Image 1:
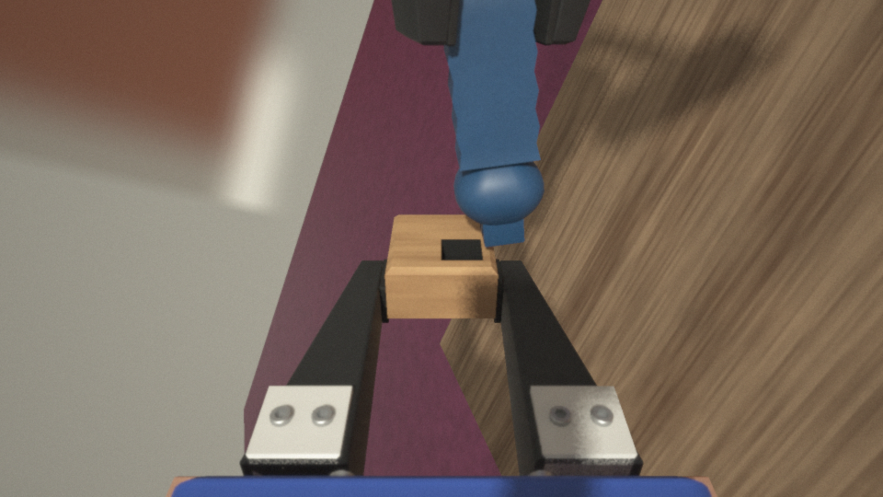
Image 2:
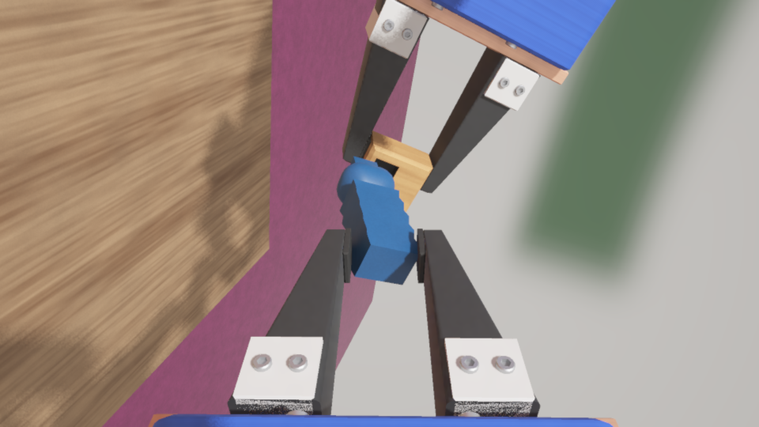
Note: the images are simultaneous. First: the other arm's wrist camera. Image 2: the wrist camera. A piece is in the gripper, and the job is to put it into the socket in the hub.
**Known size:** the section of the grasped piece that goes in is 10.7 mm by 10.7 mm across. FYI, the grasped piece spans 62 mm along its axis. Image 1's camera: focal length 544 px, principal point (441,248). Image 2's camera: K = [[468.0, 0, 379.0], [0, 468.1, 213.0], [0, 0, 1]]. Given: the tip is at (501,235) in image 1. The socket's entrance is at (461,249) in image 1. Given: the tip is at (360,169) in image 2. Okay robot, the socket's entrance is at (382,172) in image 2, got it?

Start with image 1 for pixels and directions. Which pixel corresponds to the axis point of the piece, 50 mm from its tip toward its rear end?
(487,47)
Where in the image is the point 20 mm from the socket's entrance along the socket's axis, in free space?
(462,183)
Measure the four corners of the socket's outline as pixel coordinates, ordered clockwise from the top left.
(441,239), (480,239), (483,260), (441,260)
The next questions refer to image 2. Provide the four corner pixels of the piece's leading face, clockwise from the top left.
(353,156), (375,162), (366,181), (345,175)
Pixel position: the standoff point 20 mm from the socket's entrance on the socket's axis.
(385,196)
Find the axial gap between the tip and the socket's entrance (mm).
4.5 mm
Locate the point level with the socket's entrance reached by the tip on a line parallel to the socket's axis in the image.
(360,164)
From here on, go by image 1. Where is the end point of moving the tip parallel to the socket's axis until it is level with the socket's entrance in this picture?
(500,249)
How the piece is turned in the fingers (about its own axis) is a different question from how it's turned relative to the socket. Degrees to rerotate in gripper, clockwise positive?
-23°
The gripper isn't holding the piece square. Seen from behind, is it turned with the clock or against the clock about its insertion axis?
It's turned with the clock.
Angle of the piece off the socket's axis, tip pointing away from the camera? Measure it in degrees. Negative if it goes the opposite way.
1
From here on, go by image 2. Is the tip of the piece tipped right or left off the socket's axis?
Left
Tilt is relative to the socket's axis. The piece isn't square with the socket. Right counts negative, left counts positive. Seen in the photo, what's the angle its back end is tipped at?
-6°
